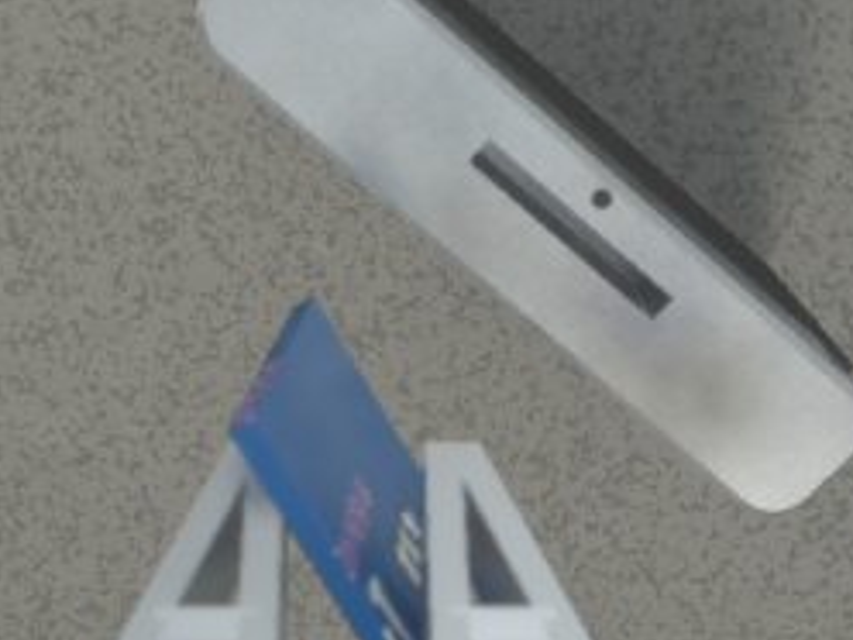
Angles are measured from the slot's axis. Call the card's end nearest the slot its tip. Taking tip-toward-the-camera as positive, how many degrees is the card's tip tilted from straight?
-1.8 degrees

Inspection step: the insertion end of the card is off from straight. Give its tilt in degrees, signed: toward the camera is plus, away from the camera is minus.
-1.8°

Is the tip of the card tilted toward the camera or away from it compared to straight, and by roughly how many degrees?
Away from the camera, 1.8°

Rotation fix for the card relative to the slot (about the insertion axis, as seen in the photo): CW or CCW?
CCW

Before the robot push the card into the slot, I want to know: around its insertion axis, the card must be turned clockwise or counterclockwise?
Counterclockwise

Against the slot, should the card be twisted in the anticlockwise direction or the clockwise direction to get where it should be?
anticlockwise

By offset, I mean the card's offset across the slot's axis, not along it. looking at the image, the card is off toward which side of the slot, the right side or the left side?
the left side

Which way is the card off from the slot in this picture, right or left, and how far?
Left, 19.8 mm

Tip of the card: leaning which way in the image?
Right

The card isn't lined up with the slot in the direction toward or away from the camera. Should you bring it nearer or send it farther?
Nearer

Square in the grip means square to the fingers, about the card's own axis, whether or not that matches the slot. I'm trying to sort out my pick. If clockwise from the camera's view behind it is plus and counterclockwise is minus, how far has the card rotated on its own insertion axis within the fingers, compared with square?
-30.6°

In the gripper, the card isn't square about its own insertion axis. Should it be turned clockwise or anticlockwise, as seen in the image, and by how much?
clockwise, 30.6°

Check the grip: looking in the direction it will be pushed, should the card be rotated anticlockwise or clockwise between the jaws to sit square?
It should be rotated clockwise between the jaws.
